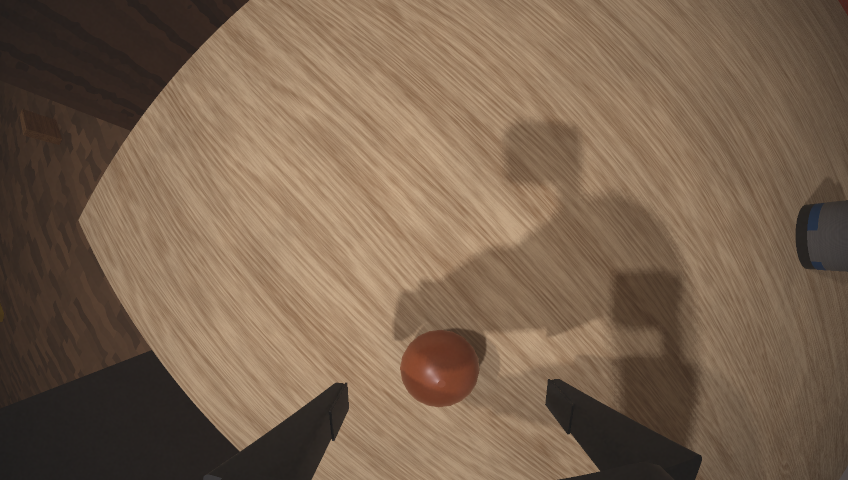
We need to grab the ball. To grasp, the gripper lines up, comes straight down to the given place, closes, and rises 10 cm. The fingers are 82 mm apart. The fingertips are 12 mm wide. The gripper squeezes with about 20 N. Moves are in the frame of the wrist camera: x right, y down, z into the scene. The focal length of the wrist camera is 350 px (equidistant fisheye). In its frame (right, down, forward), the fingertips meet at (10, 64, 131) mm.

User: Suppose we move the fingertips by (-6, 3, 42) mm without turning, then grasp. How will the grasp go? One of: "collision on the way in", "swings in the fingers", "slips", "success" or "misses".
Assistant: success

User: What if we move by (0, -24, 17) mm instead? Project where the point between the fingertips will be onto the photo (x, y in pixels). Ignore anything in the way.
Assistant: (447, 330)

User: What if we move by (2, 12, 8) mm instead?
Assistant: (452, 413)

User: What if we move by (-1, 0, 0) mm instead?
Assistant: (446, 398)

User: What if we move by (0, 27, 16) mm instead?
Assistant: (445, 432)
